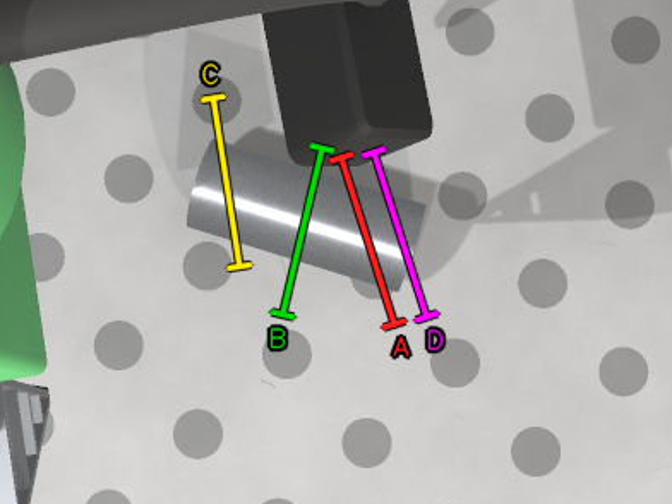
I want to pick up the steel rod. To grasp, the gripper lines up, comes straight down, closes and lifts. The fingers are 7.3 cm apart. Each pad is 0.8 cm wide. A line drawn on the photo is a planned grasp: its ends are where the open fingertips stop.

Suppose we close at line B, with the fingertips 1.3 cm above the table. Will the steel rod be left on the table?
No
